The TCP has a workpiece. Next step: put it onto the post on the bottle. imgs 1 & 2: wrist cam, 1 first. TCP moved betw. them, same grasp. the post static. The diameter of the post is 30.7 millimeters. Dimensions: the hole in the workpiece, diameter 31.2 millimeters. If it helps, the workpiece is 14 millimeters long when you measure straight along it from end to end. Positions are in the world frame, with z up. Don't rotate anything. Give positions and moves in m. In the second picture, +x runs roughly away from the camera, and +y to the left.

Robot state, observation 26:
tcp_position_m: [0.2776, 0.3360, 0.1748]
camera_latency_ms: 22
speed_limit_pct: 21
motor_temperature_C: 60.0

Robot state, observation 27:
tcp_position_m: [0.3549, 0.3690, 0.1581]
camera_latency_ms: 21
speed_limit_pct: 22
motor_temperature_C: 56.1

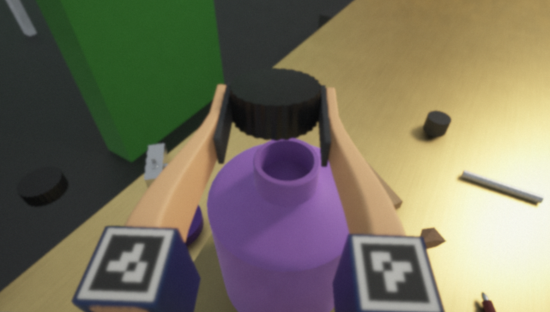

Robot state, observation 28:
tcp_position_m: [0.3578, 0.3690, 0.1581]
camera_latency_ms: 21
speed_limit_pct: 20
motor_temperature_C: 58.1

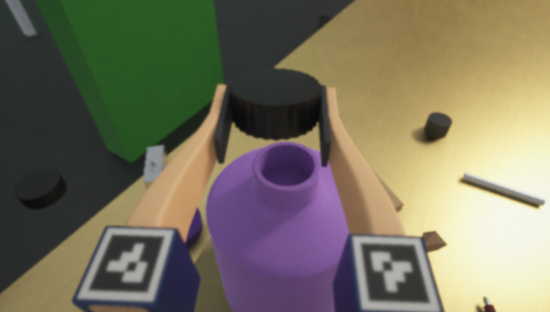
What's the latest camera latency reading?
21 ms
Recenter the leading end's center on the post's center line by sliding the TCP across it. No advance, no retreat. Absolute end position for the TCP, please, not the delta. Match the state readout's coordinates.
[0.3545, 0.3640, 0.1581]
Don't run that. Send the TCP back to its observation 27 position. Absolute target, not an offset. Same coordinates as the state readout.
[0.3549, 0.3690, 0.1581]
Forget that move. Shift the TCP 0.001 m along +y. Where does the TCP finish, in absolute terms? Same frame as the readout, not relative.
[0.3578, 0.3700, 0.1581]
